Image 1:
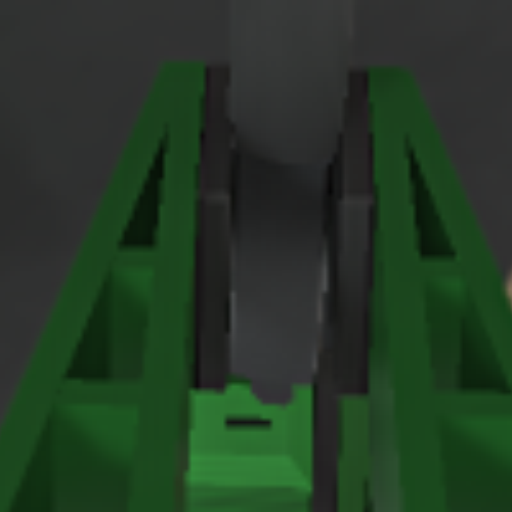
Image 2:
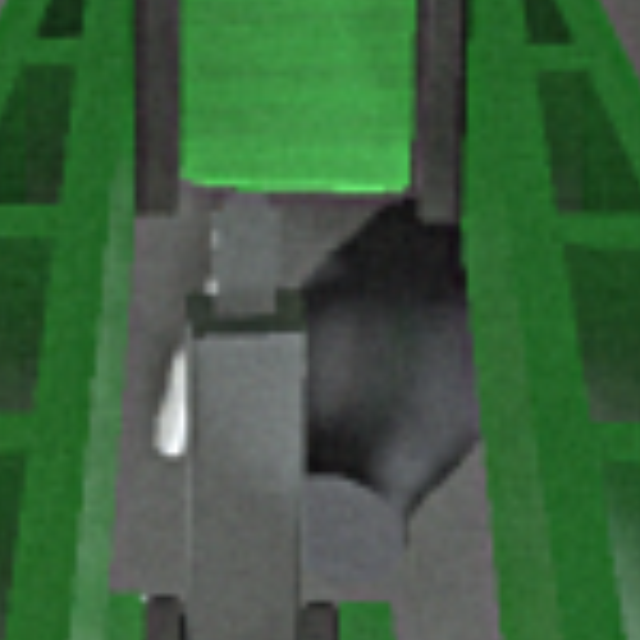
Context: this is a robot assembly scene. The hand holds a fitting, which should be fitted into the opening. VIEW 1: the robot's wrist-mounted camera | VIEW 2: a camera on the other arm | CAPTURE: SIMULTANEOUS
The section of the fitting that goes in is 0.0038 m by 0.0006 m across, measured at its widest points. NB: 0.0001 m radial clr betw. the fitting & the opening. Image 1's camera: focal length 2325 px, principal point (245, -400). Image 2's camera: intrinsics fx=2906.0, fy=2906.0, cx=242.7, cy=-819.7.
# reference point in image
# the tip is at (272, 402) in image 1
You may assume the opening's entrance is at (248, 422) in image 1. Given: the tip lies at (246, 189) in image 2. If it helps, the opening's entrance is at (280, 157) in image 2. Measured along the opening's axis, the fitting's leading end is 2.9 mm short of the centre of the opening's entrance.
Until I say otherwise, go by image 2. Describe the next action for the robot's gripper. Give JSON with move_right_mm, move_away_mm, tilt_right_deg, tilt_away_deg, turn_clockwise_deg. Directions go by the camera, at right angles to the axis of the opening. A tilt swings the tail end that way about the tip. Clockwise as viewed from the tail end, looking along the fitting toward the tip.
{"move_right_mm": 2.0, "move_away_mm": -0.7, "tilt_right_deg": 0, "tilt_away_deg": 0, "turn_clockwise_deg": -7}
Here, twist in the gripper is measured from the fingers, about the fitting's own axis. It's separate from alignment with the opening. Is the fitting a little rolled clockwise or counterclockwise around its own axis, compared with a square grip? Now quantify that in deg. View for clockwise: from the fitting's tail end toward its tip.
Hard to tell from this view: somewhere between 22.0 deg clockwise and 8.0 deg counterclockwise. A closer look or another angle would help.
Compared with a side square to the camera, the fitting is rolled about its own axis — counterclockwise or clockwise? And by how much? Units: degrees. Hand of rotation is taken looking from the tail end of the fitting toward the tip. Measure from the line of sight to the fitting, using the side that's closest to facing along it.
Can't tell exactly from this view: probably between 19.0 deg clockwise and 19.0 deg counterclockwise. I'd look again from closer, or from another side.
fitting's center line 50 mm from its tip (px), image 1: (286, 109)
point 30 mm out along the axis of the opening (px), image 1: (253, 264)
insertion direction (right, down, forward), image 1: [-0.01, 0.68, 0.73]
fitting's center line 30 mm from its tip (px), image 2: (242, 585)
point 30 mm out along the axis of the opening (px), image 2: (275, 558)
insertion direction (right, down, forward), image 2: [0.01, -0.95, -0.31]
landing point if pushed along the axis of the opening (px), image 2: (246, 149)
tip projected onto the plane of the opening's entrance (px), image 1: (272, 416)
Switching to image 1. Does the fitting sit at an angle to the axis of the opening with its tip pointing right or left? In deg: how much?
0.0 deg
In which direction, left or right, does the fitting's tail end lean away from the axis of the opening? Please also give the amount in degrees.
0.0 deg
